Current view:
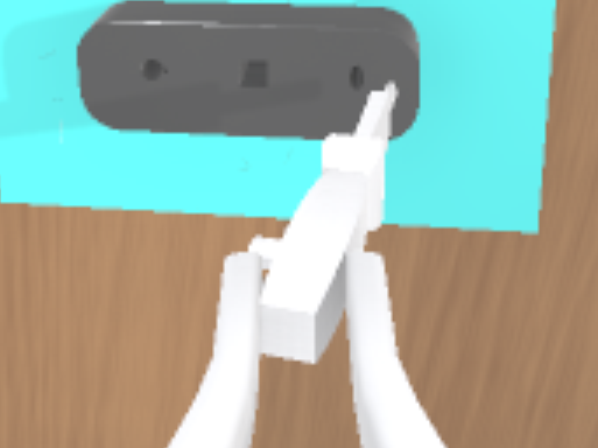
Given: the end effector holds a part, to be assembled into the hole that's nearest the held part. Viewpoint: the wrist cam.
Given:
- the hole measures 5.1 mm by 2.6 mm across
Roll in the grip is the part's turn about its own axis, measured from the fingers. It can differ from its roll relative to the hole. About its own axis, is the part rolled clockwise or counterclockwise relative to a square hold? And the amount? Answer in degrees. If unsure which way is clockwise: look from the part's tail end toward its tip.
Unclear from this view: somewhere between 26 degrees clockwise and 12 degrees counterclockwise. I'd look again from closer, or from another side.
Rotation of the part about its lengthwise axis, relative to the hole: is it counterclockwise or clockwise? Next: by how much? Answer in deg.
Unclear from this view: somewhere between 29 degrees clockwise and 9 degrees counterclockwise. I'd look again from closer, or from another side.
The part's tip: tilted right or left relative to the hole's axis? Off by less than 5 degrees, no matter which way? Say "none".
Right
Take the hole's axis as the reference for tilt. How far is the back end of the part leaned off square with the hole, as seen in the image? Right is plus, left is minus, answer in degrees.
-9°
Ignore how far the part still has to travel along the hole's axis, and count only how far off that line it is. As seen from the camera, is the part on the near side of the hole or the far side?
near
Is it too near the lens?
Yes
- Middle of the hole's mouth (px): (357, 77)
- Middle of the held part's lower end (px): (391, 92)
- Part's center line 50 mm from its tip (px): (324, 247)
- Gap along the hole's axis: 8.0 mm
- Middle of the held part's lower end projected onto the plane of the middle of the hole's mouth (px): (391, 74)
